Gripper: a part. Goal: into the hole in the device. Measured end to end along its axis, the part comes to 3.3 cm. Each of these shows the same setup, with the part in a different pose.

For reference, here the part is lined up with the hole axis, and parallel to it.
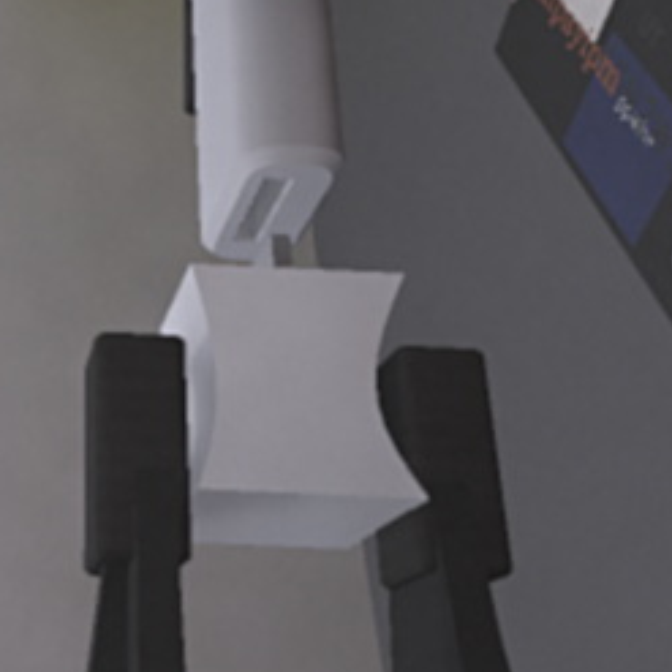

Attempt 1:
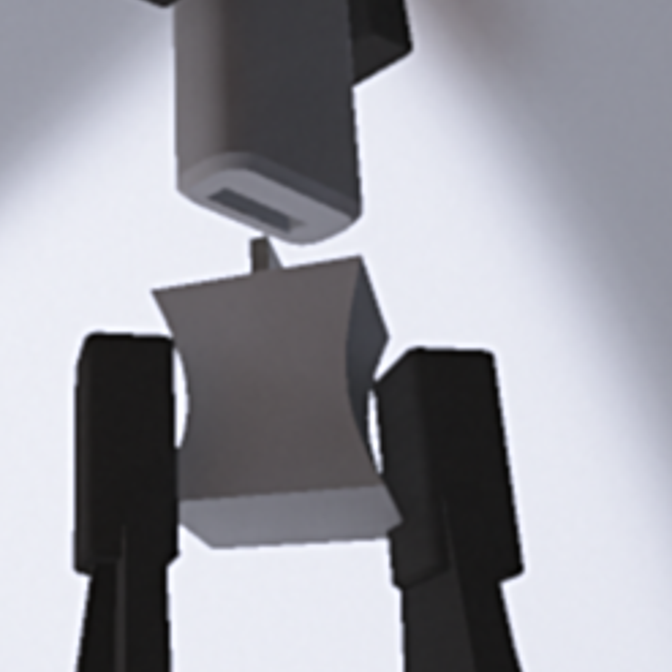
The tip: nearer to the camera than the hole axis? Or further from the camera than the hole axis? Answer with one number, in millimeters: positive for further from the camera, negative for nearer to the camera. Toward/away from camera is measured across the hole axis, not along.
-5.3
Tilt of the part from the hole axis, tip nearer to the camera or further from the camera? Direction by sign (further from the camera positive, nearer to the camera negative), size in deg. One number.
1
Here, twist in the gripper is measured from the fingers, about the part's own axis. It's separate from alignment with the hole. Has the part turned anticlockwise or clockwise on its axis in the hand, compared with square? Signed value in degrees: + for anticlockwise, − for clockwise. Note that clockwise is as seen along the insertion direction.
28
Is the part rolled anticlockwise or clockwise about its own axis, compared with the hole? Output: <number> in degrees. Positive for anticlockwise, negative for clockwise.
-30
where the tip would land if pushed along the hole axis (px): (268, 190)

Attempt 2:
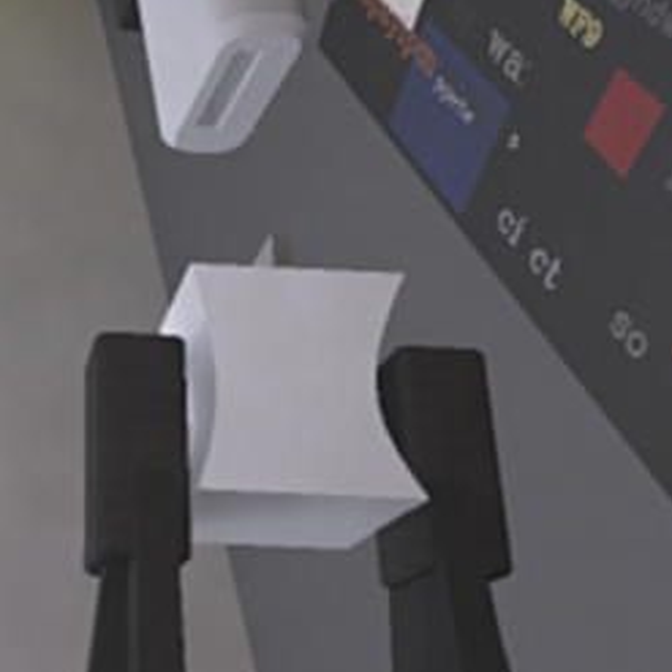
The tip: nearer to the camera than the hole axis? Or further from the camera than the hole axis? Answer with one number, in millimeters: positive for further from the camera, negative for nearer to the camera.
4.8
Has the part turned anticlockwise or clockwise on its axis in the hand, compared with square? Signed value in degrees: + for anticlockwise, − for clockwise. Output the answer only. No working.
0
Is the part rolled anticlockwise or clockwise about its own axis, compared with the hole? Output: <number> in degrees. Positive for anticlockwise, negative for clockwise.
7
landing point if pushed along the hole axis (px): (234, 112)

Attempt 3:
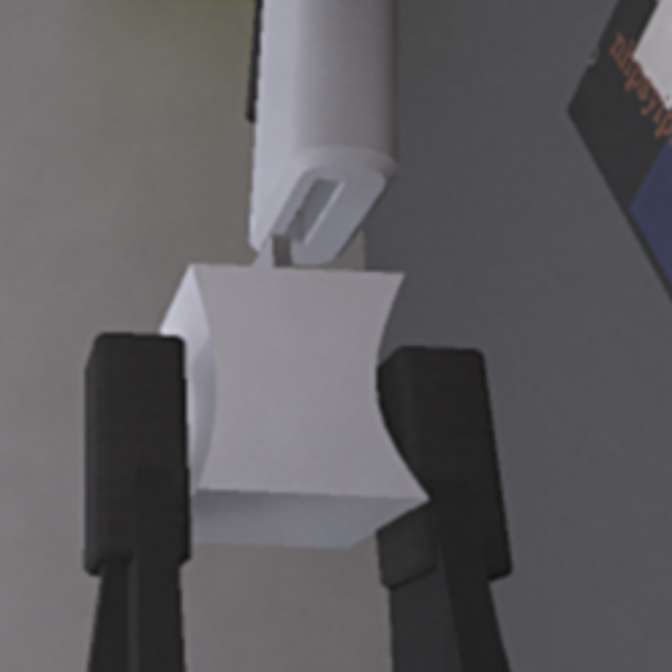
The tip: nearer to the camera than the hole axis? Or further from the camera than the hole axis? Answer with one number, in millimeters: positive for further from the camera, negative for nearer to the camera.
-2.9
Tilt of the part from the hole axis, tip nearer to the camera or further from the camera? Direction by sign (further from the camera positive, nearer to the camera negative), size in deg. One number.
-3
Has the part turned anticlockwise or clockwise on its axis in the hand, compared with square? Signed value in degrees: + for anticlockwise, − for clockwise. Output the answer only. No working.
0
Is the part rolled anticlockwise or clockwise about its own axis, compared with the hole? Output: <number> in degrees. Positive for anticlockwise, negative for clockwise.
0
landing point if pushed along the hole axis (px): (267, 201)
